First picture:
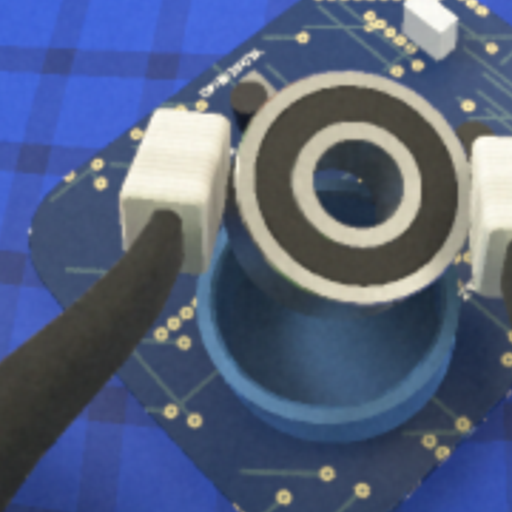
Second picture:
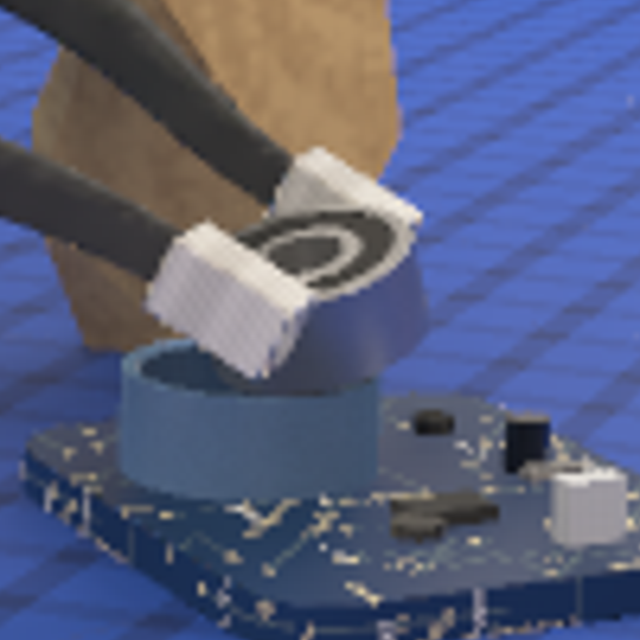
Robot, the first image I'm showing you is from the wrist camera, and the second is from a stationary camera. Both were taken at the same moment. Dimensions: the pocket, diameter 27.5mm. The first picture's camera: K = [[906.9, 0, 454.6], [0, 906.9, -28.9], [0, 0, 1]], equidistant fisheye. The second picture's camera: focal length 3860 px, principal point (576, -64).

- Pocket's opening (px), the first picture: (326, 295)
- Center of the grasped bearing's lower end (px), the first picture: (334, 210)
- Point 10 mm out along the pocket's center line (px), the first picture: (320, 265)
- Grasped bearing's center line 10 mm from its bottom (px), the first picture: (355, 187)
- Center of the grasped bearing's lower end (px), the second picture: (322, 339)
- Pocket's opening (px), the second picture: (251, 366)
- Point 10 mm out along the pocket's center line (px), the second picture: (254, 286)
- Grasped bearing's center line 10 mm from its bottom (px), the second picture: (305, 267)
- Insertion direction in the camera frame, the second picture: [-0.04, 0.99, 0.13]
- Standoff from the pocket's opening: 4.5 mm
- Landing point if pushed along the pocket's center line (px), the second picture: (321, 375)
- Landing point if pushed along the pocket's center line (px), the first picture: (337, 225)
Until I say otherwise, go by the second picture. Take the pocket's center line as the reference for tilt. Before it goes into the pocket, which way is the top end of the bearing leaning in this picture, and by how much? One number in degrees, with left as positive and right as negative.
14°
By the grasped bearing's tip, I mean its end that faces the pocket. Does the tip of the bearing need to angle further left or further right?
Further left
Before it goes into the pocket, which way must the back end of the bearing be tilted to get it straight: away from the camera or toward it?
The back end must be tilted 13° away from the camera.
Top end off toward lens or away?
toward
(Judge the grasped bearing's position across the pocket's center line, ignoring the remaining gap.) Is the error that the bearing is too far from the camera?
No
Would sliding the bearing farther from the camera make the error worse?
No
